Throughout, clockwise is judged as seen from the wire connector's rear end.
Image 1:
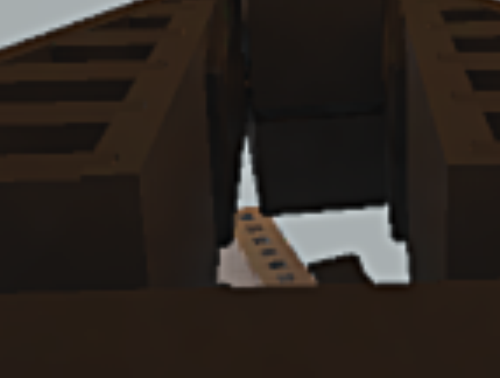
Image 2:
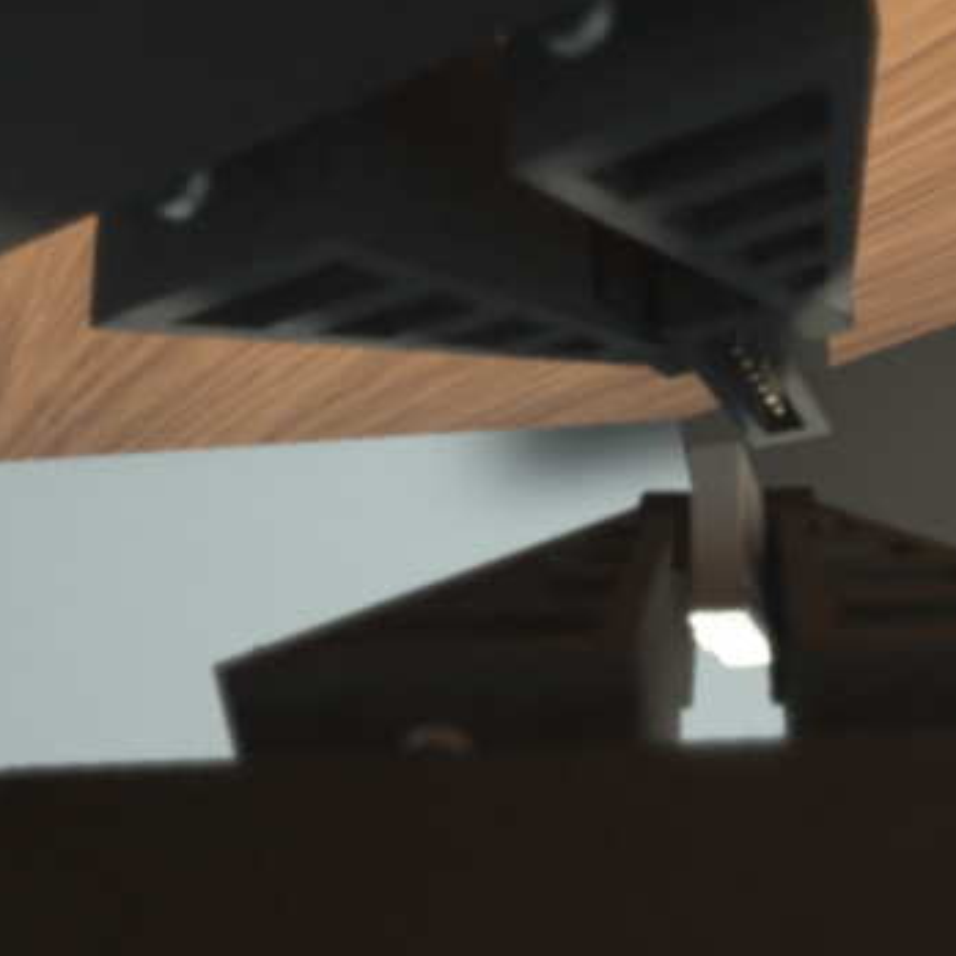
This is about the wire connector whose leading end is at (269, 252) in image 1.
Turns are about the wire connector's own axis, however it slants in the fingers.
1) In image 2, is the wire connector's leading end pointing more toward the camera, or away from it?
Away
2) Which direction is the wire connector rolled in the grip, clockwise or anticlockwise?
Anticlockwise
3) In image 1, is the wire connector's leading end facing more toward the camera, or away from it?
Toward
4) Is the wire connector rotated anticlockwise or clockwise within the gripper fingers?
Anticlockwise
